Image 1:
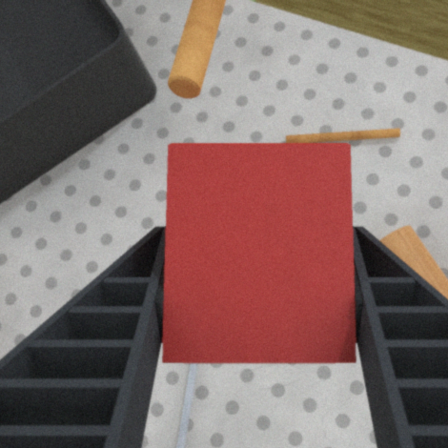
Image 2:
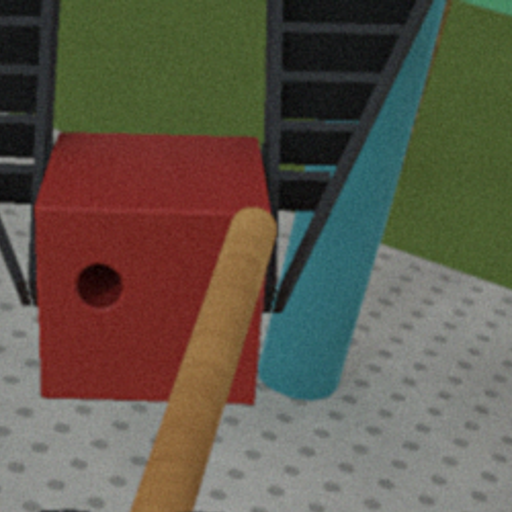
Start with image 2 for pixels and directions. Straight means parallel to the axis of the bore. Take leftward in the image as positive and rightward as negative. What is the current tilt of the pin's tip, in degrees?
-11°
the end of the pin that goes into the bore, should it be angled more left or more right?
left
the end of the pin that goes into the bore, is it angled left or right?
right
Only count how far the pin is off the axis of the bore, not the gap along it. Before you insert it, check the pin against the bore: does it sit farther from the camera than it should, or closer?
Closer
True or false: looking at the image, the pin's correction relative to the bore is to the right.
False
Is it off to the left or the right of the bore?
right
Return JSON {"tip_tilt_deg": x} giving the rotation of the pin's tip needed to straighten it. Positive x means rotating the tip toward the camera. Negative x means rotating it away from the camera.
{"tip_tilt_deg": -11}
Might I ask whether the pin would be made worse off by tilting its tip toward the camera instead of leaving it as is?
Yes
